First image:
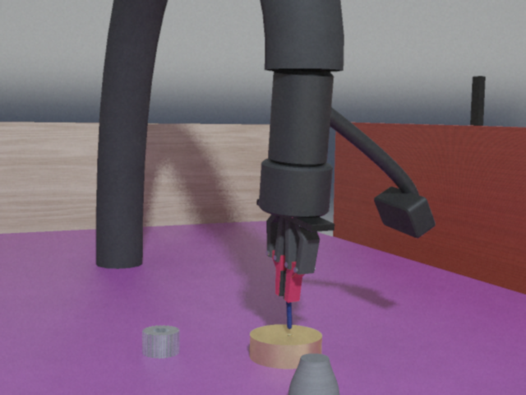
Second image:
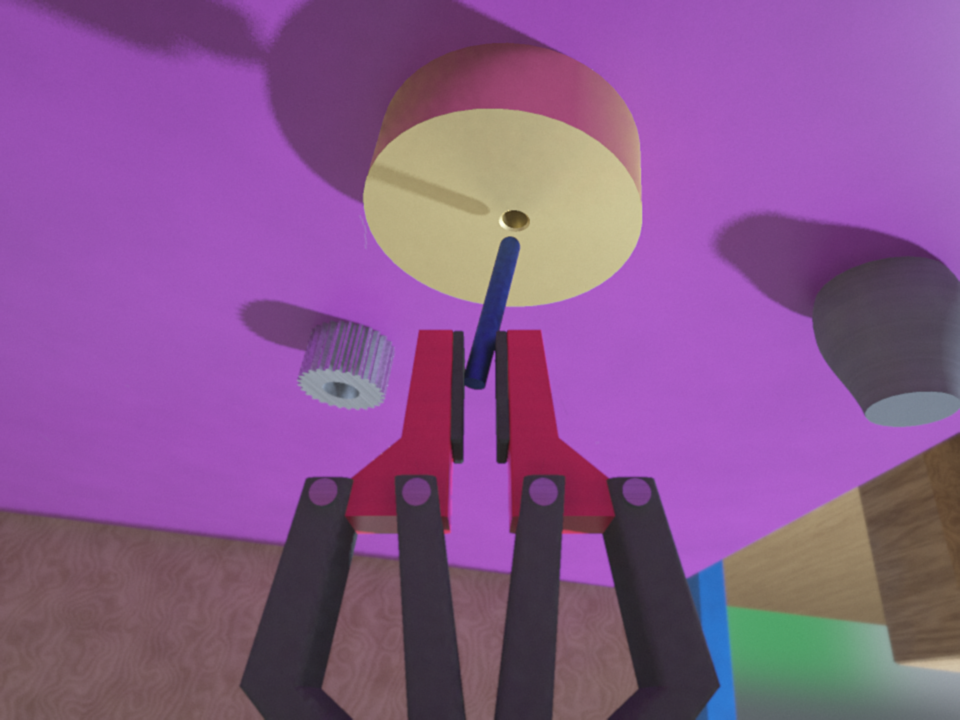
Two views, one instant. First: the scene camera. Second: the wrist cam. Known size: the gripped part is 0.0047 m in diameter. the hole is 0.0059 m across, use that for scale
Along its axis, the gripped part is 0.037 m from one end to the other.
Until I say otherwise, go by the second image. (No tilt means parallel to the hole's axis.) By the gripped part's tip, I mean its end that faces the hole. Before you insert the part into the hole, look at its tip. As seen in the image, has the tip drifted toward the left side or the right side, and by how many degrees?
The right side, 7 degrees

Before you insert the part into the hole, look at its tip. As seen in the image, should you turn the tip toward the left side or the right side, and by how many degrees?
The left side, 7 degrees

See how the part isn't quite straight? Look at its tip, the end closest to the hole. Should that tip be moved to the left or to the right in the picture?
Left
